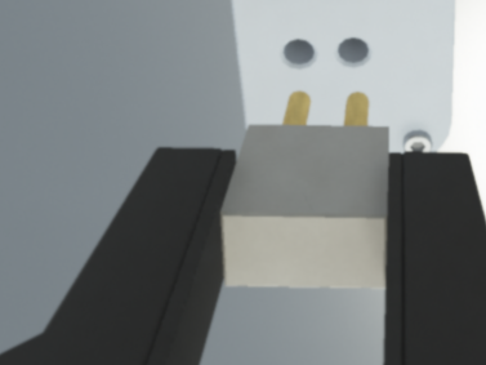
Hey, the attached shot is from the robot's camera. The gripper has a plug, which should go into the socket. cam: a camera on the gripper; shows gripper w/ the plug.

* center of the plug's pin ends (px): (328, 101)
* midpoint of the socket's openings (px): (326, 53)
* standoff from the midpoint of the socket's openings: 0.010 m
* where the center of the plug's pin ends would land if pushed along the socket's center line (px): (330, 57)

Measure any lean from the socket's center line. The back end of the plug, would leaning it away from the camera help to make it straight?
Yes

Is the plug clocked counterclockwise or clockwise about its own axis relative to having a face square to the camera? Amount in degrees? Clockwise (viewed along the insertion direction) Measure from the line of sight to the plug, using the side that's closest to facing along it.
9 degrees counterclockwise

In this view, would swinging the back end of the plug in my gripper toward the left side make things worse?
Yes

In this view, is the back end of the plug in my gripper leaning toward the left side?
Yes

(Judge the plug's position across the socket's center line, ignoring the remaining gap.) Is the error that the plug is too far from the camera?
Yes

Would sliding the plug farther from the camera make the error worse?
Yes
